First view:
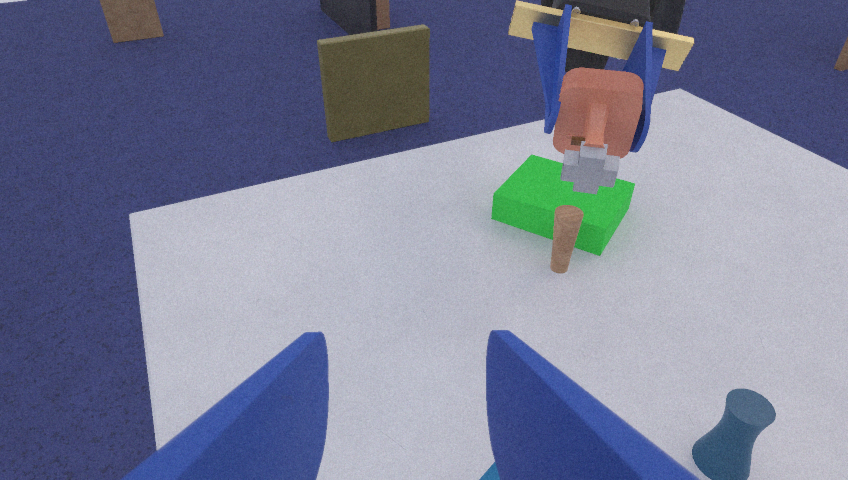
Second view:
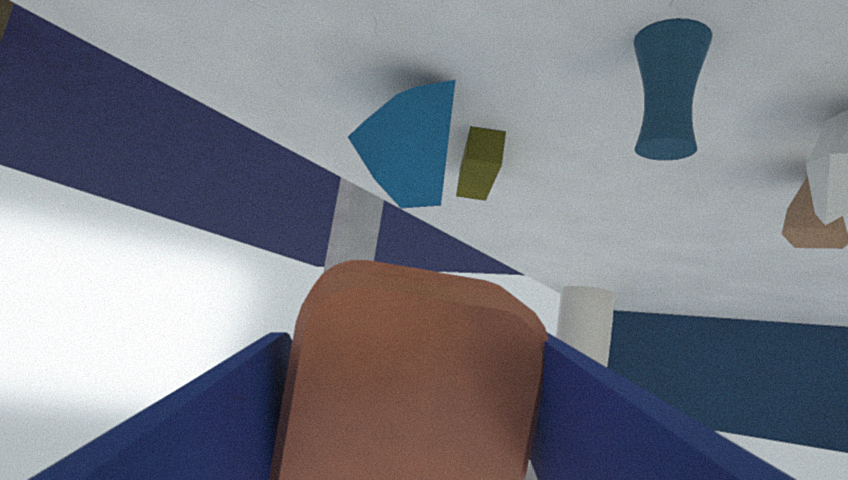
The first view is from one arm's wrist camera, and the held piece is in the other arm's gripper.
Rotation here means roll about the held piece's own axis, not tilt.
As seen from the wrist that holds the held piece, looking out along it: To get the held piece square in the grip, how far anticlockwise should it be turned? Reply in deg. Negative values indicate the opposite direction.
11

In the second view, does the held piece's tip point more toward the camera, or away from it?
away

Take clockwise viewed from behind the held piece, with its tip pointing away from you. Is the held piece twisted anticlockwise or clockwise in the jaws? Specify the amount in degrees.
clockwise, 11°

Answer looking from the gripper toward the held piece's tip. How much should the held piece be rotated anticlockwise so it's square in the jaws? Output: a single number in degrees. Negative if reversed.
11
